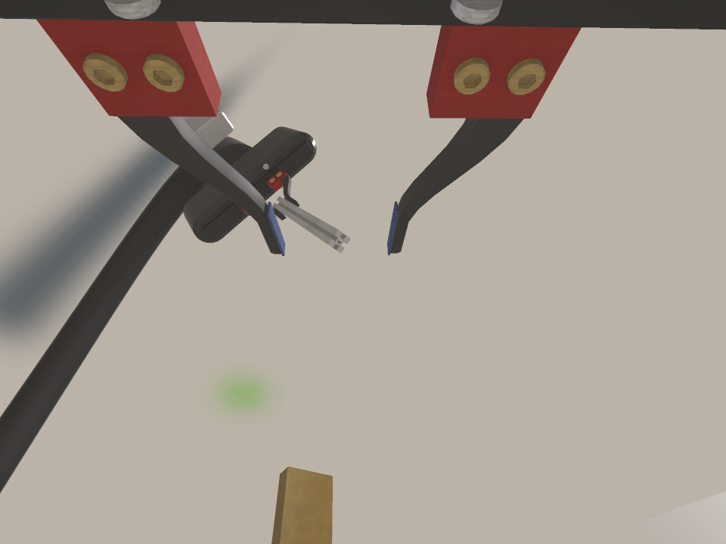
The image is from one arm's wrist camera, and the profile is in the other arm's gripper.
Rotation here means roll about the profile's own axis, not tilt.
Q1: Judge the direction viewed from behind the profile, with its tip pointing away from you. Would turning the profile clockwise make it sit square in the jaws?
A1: No
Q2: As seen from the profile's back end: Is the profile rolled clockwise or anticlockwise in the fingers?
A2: Clockwise
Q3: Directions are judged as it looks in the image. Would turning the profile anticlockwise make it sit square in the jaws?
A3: No
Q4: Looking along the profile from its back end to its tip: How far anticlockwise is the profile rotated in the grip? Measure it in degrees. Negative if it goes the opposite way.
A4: -15
